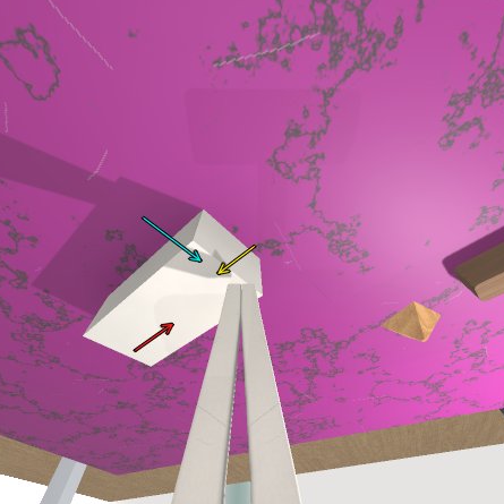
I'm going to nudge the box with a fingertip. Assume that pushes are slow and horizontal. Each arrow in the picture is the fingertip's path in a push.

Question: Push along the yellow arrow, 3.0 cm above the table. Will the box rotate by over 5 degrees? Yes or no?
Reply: No
